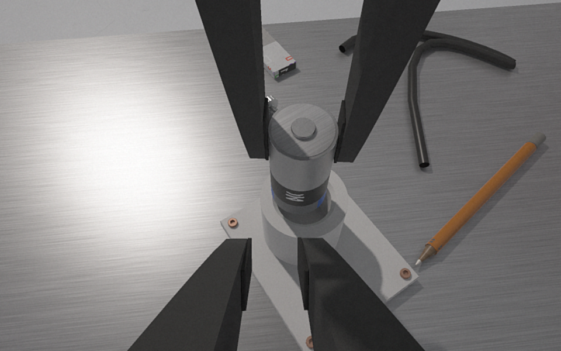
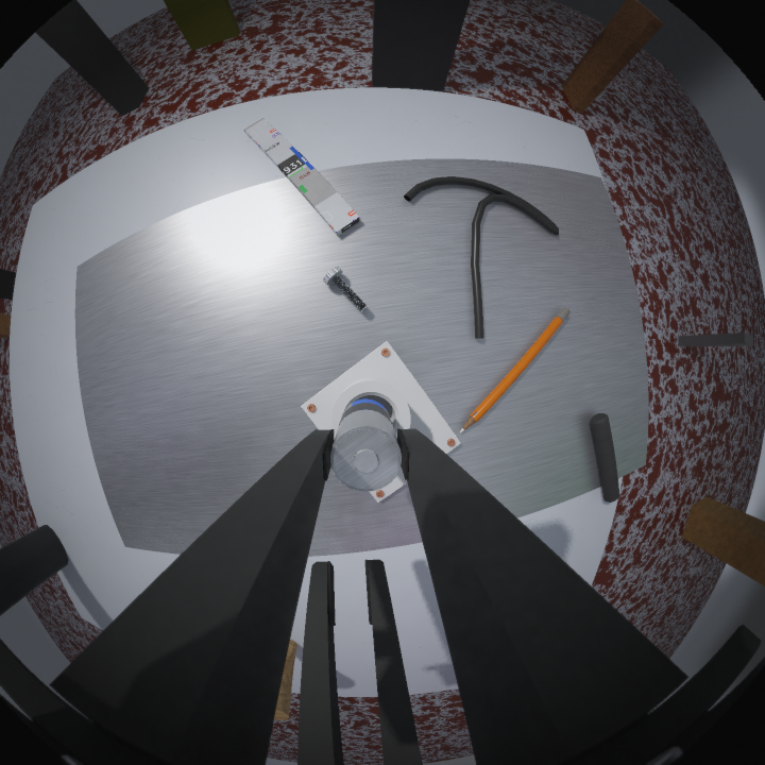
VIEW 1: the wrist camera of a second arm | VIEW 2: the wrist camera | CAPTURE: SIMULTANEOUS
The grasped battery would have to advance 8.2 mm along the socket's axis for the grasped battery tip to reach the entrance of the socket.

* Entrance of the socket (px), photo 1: (304, 197)
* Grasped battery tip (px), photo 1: (298, 189)
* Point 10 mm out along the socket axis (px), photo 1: (305, 187)
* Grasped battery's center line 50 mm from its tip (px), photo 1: (303, 129)
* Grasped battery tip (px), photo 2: (365, 423)
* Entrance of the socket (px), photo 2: (371, 420)
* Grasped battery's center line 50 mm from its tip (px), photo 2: (365, 460)
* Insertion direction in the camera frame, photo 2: [-0.01, -0.06, 1.00]
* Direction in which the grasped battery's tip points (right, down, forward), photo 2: [-0.02, -0.13, 0.99]
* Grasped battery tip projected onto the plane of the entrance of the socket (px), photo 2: (365, 420)
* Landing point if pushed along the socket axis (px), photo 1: (298, 197)
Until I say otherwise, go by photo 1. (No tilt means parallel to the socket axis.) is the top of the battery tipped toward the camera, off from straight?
yes
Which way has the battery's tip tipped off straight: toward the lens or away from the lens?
Away from the lens, by 4°.
